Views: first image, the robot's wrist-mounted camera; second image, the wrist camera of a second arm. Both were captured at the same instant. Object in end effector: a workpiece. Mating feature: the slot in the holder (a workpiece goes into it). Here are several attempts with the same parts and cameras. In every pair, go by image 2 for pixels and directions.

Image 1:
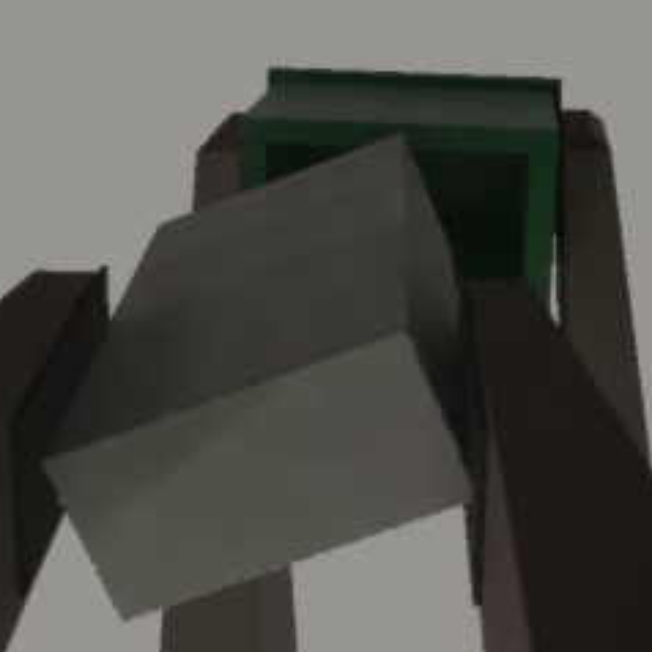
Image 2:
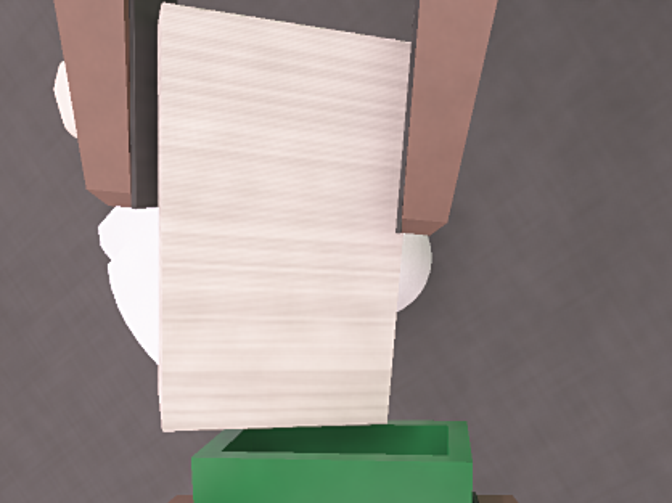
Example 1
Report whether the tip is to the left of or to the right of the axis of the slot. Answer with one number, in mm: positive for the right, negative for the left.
-10.0
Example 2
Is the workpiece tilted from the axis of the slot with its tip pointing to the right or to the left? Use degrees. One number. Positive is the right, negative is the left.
-4.1
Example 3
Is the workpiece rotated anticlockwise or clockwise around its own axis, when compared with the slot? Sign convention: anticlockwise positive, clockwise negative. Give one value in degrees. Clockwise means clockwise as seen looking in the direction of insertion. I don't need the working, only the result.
22.6
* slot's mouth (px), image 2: (342, 437)
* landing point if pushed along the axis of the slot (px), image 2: (271, 439)

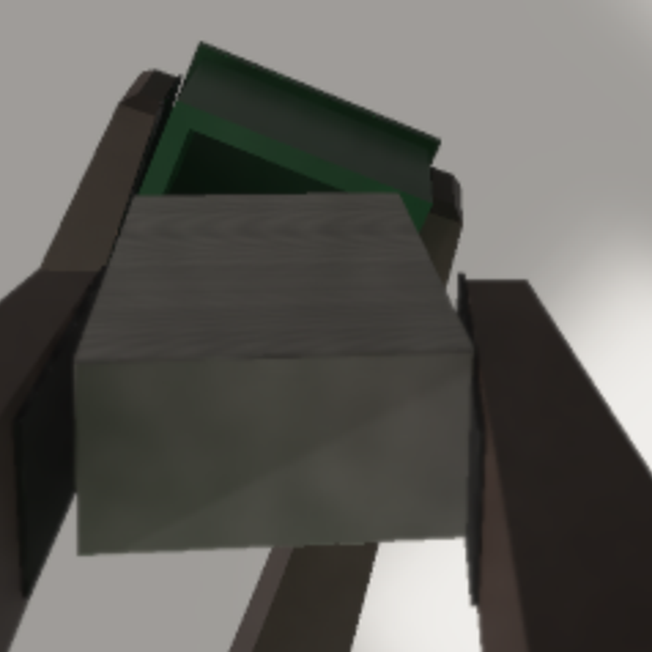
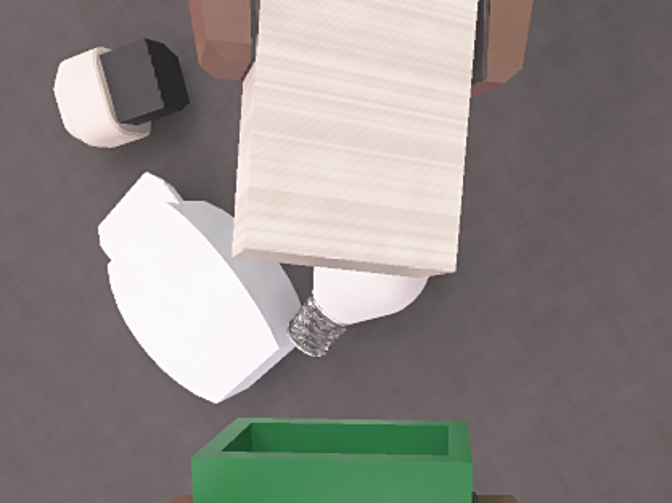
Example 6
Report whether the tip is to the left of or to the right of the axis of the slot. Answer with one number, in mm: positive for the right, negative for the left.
0.2
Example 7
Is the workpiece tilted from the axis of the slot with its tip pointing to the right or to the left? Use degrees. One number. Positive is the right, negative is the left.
-5.0
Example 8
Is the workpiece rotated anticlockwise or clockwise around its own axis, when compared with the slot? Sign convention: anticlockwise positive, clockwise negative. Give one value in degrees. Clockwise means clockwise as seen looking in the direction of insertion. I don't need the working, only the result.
21.9
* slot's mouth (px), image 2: (342, 437)
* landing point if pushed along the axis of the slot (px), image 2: (343, 427)

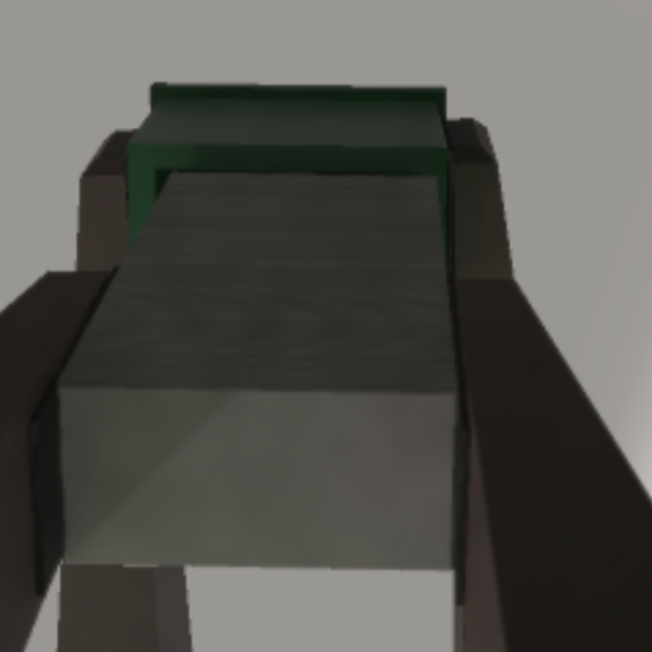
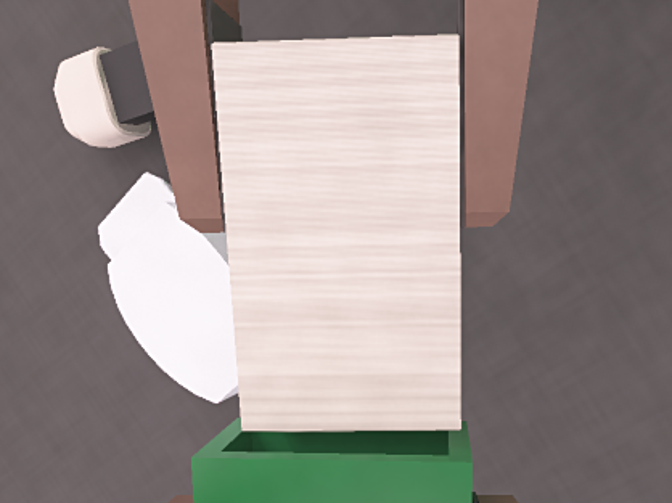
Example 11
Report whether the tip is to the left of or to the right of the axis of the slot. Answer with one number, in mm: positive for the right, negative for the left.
2.2
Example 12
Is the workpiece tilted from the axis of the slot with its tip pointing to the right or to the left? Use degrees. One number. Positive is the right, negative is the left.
1.7
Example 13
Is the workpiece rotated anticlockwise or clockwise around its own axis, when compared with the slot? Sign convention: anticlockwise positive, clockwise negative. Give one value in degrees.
0.0
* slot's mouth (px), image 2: (342, 437)
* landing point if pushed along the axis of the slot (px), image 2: (357, 435)

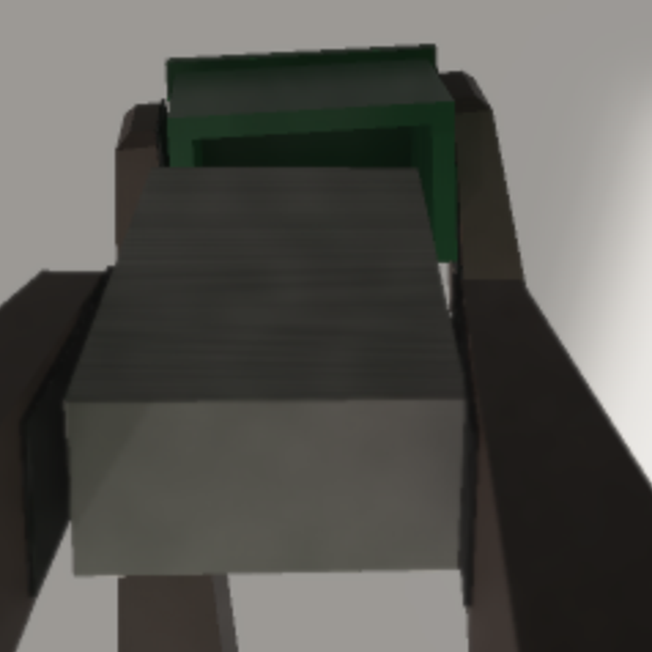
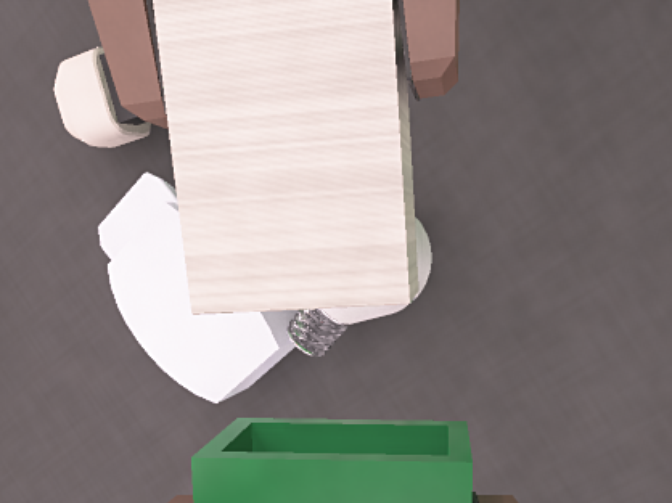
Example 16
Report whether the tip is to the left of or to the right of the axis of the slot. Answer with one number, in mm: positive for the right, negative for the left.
-4.0
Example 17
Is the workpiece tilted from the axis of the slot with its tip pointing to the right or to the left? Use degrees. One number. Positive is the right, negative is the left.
3.8
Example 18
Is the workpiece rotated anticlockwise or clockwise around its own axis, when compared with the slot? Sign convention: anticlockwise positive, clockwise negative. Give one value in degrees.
-2.8
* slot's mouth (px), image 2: (342, 437)
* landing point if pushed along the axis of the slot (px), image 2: (314, 432)

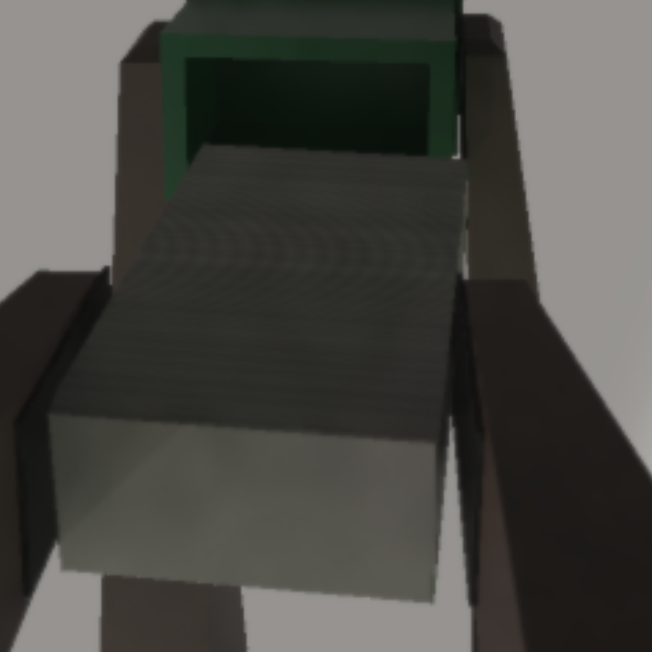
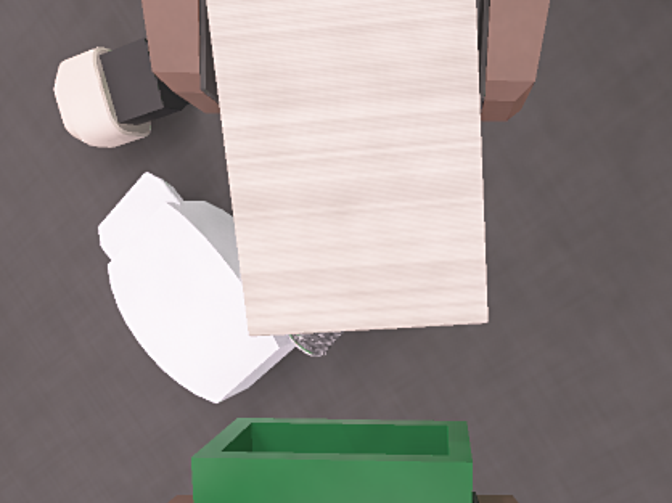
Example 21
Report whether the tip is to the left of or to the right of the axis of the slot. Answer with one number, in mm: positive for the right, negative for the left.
4.4
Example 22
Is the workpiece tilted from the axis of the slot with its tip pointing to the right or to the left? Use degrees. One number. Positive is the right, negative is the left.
4.3
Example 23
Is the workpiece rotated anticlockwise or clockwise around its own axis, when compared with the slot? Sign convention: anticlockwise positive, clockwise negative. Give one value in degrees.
0.0
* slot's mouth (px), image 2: (342, 437)
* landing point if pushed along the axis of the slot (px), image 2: (373, 446)

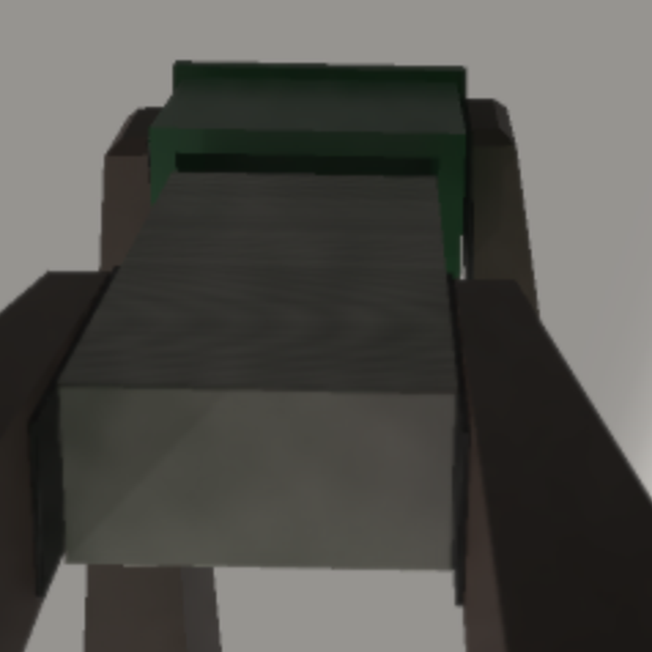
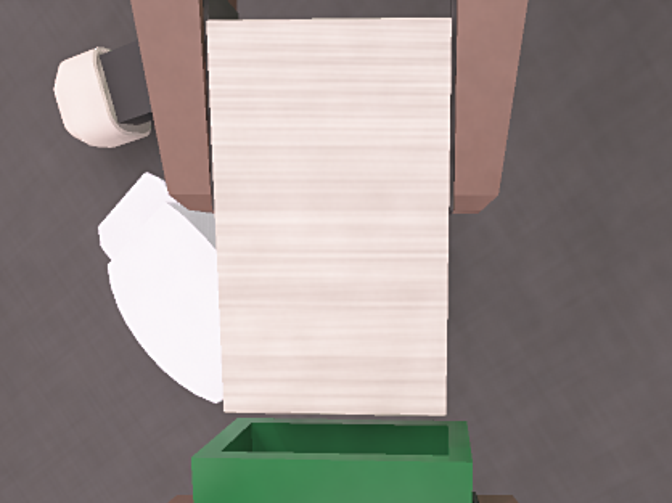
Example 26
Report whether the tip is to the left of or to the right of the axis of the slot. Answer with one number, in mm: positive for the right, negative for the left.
0.0
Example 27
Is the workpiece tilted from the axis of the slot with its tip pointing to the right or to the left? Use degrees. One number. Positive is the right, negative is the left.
0.0
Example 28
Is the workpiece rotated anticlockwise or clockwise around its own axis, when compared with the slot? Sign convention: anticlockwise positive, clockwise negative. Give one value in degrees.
0.0
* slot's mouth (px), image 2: (342, 437)
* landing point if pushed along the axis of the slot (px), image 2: (342, 437)
